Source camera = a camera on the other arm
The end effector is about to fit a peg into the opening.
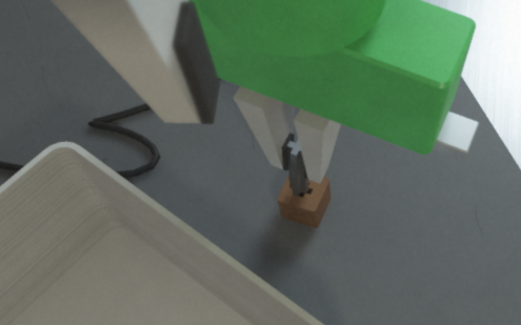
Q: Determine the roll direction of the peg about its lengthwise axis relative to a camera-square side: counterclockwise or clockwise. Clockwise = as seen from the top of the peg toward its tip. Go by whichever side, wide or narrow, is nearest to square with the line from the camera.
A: Clockwise

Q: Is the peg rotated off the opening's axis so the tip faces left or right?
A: Left

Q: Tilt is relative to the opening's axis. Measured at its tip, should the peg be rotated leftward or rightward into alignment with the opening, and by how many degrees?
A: Rightward, 4°

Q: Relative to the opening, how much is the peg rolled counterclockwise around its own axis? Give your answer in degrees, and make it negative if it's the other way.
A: -2

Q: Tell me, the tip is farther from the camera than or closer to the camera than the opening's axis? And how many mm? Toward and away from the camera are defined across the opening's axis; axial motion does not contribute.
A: 0.8 mm closer

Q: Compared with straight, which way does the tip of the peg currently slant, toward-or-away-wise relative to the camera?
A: Away from the camera

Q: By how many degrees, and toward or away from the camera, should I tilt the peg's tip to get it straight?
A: 3 degrees, toward the camera.
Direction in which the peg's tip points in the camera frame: [-0.09, 0.46, 0.88]
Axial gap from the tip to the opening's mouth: 2.4 mm
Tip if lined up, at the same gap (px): [302, 186]
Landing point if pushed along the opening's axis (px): [299, 191]
